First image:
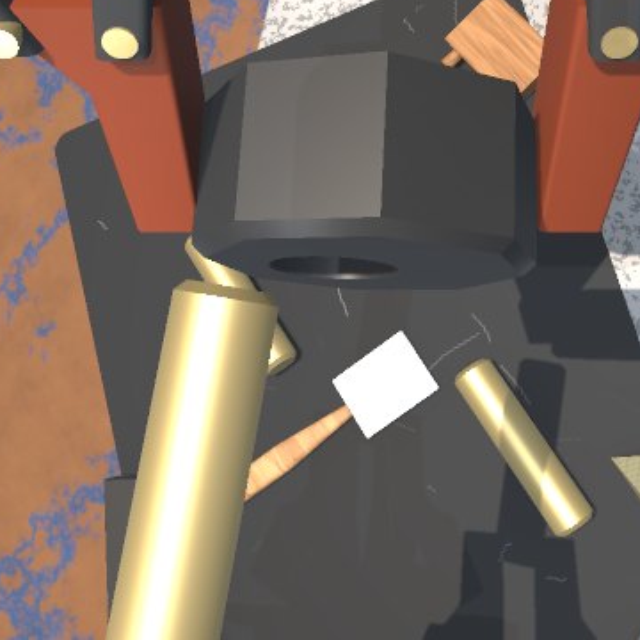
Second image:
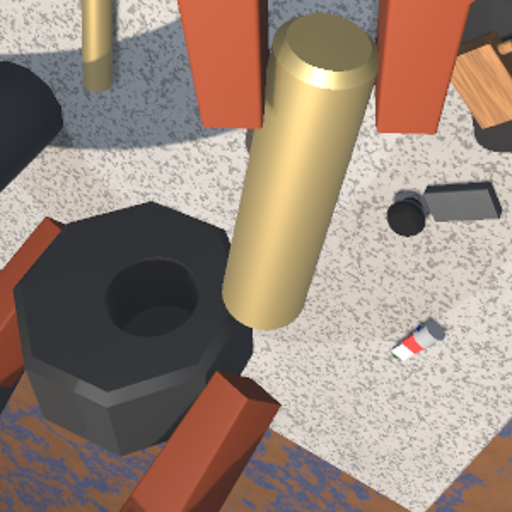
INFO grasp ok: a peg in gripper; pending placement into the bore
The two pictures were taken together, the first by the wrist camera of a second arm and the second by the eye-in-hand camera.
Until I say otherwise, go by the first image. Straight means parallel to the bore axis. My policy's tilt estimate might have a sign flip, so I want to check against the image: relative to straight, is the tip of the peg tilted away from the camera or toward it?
The tip is tilted toward the camera.
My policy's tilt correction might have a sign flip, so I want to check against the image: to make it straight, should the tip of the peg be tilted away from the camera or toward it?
The tip should be tilted away from the camera.
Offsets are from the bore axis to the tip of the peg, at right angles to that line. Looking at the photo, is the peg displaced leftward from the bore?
Yes
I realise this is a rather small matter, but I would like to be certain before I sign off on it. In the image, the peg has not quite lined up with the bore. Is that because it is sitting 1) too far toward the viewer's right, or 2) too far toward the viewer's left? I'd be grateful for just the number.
2
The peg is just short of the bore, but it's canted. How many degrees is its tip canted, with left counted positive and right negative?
-6.2°
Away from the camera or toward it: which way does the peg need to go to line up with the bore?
toward
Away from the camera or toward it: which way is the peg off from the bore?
away
